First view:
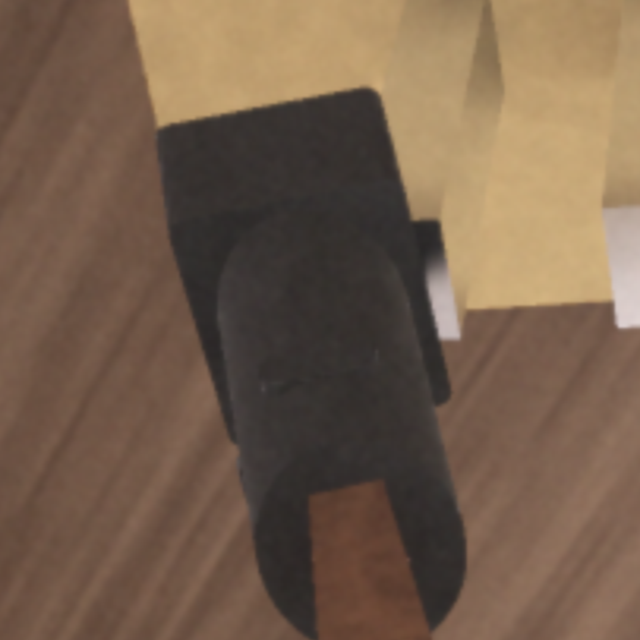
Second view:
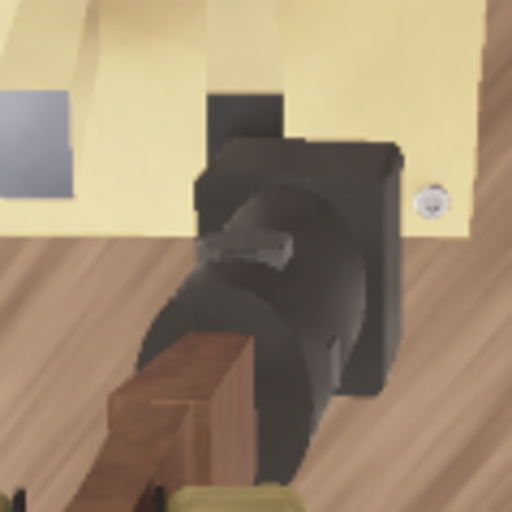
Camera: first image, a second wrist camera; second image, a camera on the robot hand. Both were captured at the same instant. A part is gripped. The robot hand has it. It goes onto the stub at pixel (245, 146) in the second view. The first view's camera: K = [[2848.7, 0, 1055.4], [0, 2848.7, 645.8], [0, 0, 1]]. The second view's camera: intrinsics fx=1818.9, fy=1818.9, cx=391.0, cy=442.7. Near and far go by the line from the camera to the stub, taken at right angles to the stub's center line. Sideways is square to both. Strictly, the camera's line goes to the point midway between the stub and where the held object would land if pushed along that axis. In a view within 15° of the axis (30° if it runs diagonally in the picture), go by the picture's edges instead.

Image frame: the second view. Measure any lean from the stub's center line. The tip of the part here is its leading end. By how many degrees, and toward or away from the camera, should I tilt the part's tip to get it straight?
7.2 degrees, toward the camera.
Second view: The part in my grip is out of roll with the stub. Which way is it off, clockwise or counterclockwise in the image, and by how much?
Counterclockwise, by 2.1°.
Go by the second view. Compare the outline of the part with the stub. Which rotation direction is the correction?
Clockwise
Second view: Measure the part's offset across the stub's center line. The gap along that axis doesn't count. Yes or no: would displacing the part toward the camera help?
Yes
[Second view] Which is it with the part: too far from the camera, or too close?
Too far from the camera, 9.2 mm.
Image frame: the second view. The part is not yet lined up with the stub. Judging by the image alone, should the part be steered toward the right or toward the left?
Toward the left
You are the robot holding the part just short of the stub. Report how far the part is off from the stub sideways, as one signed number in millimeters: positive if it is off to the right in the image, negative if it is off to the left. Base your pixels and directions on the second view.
+6.0 mm
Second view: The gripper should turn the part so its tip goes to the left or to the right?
So the tip goes to the left.
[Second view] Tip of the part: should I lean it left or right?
Left.
